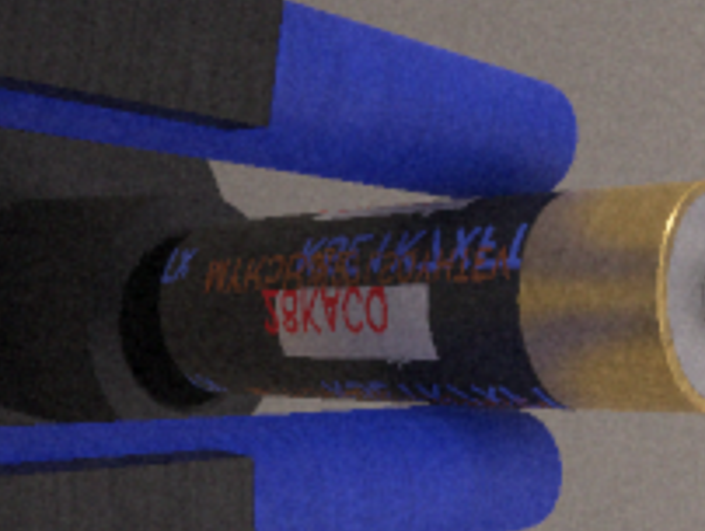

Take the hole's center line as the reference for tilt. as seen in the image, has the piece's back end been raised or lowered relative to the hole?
it's been raised.
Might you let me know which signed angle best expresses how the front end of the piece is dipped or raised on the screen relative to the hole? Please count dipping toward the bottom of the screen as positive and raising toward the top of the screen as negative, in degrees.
+3.1°
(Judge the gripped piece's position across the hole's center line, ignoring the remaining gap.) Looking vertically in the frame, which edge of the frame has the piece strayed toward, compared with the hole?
The top edge
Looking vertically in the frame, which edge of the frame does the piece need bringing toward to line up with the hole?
The bottom edge
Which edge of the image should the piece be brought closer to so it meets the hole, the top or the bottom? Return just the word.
bottom
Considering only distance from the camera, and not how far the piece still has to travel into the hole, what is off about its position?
It is too close to the camera
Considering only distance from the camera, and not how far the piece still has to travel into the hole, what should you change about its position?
Move it farther from the camera
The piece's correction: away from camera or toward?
Away from the camera.
